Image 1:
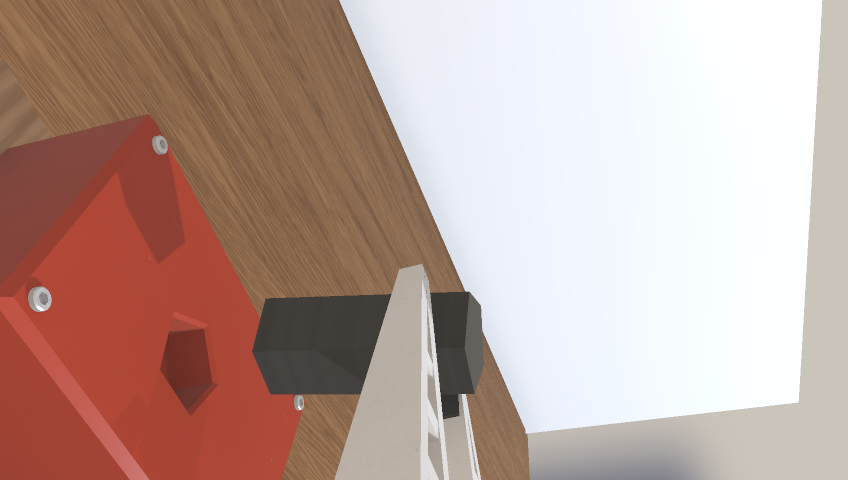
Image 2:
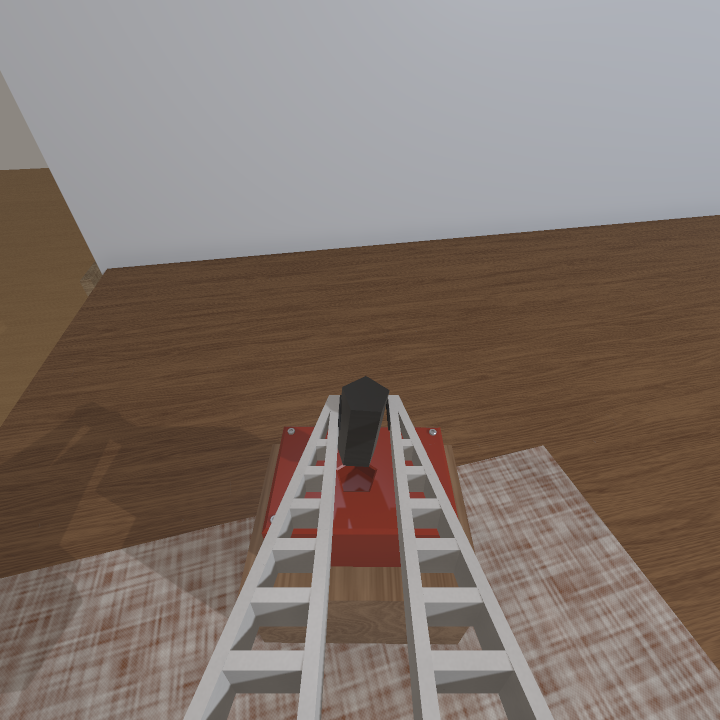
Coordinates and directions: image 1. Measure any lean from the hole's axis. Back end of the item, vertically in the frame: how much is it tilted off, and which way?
7°, down

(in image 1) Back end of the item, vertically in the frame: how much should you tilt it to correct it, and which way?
7°, up

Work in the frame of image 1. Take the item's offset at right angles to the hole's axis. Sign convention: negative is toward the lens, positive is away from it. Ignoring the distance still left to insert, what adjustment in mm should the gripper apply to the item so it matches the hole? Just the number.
-1

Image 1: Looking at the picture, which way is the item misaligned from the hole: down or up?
Up

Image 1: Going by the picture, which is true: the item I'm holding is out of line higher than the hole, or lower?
higher
